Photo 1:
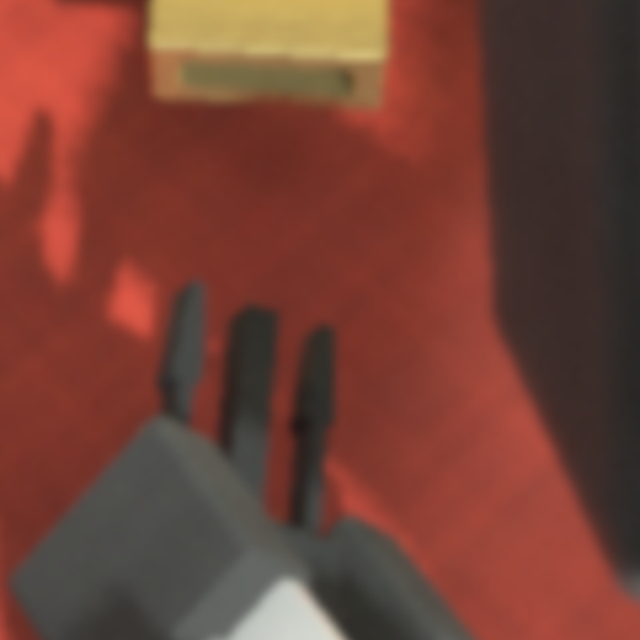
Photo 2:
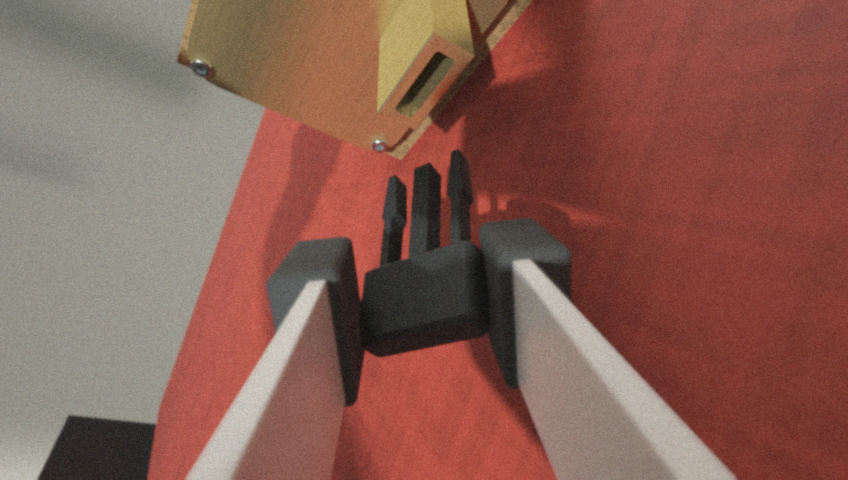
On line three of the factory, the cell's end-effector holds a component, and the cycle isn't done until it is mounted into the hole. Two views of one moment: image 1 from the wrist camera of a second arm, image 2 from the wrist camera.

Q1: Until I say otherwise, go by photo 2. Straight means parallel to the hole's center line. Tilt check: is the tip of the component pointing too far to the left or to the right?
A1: right

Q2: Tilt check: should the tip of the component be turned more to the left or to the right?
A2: left

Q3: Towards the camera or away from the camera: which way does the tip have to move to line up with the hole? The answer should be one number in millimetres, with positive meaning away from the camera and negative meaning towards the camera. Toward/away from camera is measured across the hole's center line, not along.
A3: 0.1

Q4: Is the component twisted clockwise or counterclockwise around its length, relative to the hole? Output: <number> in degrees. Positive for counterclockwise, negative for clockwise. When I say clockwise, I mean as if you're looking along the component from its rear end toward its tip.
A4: -25

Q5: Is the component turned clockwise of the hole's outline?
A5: Yes.

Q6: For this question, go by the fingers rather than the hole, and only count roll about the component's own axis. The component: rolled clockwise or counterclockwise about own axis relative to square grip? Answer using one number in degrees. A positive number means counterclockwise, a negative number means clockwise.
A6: 29

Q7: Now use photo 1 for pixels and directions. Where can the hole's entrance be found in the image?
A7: [266, 78]

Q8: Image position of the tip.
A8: [254, 312]

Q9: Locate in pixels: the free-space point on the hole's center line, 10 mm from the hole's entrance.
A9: [262, 155]

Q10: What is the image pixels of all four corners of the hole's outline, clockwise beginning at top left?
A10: [177, 60], [356, 71], [353, 96], [178, 86]

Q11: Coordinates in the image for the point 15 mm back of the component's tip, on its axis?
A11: [241, 442]

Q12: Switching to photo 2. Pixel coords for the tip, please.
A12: [427, 170]

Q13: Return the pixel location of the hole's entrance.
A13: [423, 86]

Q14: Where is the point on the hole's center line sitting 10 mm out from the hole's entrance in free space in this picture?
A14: [424, 112]

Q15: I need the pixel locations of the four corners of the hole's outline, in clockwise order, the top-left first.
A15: [436, 49], [456, 61], [411, 118], [393, 109]

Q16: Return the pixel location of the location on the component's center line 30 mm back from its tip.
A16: [422, 293]

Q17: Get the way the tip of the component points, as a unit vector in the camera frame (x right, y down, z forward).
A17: [0.04, -0.82, 0.58]

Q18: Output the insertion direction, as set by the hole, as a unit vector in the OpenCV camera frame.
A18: [-0.03, -0.81, 0.58]

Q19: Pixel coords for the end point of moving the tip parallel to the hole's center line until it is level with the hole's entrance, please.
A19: [423, 86]

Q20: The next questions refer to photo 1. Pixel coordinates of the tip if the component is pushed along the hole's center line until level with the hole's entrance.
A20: [266, 78]
